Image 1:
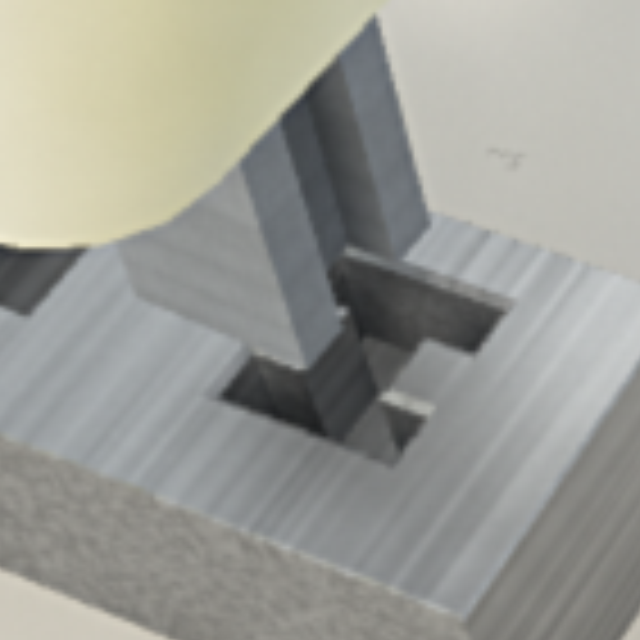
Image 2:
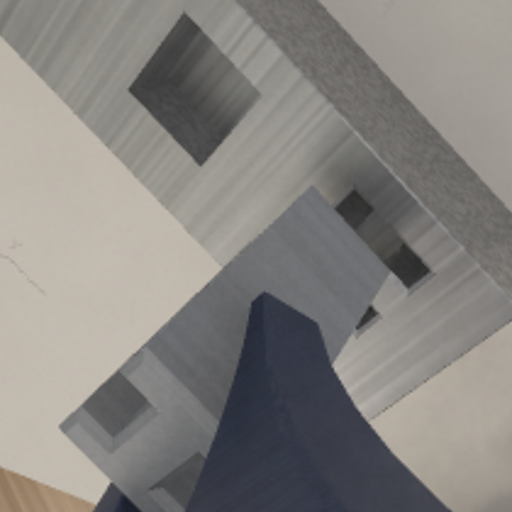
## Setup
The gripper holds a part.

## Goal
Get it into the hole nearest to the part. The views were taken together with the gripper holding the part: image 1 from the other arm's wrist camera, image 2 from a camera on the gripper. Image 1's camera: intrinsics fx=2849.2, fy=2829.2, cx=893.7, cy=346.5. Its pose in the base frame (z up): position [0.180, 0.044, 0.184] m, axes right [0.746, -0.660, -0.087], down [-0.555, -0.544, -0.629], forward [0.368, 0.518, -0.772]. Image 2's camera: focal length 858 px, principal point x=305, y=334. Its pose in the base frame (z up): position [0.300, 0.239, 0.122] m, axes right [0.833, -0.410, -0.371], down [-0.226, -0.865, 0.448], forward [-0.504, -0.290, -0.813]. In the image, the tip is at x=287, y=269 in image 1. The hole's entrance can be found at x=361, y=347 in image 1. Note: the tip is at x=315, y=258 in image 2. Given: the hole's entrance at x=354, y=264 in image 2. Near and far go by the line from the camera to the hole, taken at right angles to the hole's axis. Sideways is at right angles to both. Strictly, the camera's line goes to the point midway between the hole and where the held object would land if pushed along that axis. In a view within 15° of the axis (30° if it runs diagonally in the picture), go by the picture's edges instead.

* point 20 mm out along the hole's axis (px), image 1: x=304, y=194
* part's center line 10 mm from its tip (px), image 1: x=262, y=191
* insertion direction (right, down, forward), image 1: [0.09, 0.63, 0.77]
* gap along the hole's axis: 8.0 mm
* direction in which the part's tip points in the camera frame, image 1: [0.05, 0.64, 0.77]
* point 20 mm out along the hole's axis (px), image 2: x=311, y=315
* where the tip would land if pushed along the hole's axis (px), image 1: x=310, y=328
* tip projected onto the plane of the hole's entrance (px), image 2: x=332, y=240
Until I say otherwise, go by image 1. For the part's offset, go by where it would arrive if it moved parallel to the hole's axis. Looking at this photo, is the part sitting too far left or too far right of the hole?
It's sitting too far left.
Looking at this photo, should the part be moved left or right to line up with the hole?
It should be moved right.
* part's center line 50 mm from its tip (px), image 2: x=171, y=430
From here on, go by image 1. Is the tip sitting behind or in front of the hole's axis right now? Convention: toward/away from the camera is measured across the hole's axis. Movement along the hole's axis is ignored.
behind
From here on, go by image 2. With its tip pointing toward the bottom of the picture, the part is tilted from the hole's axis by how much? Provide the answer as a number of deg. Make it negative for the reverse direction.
0
